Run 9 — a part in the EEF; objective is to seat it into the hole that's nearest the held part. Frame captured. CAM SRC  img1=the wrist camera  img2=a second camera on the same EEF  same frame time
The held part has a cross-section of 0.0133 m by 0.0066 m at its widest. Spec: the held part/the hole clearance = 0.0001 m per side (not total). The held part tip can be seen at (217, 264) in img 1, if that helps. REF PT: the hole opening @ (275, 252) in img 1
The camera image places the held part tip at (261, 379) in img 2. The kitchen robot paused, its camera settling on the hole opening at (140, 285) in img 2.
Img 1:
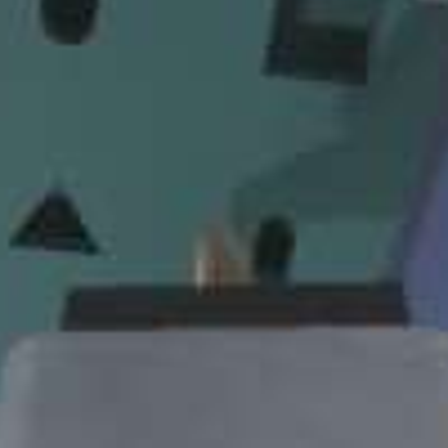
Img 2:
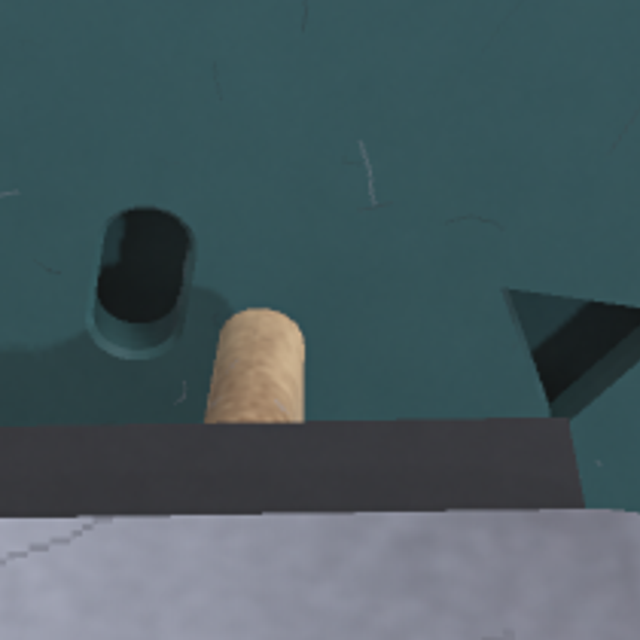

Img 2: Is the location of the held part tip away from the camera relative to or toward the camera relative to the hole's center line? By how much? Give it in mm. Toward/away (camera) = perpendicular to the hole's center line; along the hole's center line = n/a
away, 3.0 mm
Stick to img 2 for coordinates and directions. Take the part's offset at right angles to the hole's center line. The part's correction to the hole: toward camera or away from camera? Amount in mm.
Toward camera, 3.0 mm.
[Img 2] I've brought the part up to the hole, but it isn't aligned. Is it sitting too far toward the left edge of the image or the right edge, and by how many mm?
The right edge, 9.9 mm
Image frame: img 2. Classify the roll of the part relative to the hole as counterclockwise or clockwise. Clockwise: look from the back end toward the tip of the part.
counterclockwise
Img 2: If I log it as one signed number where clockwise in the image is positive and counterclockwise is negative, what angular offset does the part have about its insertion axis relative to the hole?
-10°
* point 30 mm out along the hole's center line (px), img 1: (288, 372)
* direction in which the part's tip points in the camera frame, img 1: [-0.12, -0.67, 0.73]
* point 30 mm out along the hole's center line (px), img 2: (121, 527)
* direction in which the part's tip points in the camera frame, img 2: [0.11, -0.69, 0.72]
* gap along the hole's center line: 7.8 mm
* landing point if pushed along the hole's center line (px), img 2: (262, 321)
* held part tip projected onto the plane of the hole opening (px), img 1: (216, 236)
